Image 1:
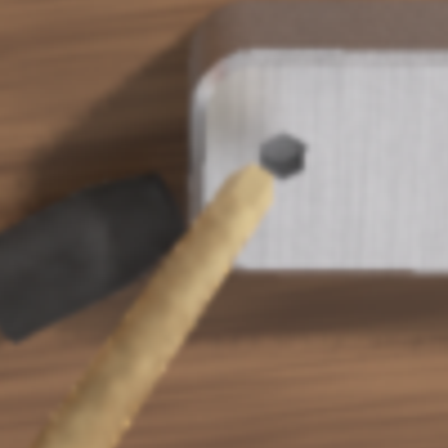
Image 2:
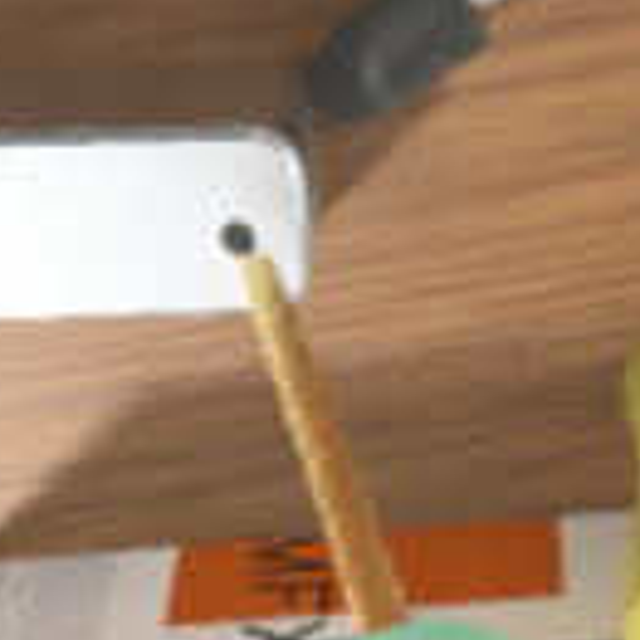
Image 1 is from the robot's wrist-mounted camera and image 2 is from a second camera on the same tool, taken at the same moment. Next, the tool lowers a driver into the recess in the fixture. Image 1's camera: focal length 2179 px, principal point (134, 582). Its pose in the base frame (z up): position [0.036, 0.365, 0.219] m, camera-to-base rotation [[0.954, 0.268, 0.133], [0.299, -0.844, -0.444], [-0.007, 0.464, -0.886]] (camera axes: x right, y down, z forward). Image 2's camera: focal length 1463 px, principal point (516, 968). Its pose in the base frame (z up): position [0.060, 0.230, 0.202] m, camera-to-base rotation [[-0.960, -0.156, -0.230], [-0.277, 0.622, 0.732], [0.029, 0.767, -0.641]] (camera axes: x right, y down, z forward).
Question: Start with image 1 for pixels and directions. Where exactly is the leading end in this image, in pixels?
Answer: (252, 186)
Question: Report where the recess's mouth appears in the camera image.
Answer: (282, 156)
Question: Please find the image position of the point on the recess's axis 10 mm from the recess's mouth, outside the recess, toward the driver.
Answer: (288, 189)
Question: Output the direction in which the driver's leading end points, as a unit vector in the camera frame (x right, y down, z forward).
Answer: [0.25, -0.45, 0.86]
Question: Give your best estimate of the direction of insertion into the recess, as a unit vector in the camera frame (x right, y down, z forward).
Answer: [0.01, -0.46, 0.89]
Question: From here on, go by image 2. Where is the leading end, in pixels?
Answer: (258, 268)
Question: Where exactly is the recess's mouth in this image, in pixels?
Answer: (238, 238)
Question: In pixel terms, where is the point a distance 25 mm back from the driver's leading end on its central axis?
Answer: (295, 373)
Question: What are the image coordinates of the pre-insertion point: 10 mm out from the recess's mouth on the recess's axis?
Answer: (230, 277)
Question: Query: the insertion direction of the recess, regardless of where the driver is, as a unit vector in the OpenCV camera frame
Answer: [-0.03, -0.77, 0.64]
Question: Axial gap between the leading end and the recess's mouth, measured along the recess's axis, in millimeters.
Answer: 8.5 mm
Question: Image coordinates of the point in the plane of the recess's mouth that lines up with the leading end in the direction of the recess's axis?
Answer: (264, 236)
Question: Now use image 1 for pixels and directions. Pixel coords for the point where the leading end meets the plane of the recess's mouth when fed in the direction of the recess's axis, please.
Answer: (248, 158)
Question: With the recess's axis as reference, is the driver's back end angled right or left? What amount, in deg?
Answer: 14° left
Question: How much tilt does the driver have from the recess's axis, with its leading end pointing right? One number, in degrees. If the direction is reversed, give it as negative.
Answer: 14
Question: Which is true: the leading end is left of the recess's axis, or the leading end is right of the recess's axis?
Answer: Left
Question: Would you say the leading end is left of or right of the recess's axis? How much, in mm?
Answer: 3.2 mm left
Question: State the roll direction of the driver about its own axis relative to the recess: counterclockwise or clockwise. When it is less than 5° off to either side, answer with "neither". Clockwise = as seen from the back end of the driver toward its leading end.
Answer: neither
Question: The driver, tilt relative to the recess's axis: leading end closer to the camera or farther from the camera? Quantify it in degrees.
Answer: 3° farther
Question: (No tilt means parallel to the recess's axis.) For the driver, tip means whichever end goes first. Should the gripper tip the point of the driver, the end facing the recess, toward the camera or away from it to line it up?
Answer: Toward the camera
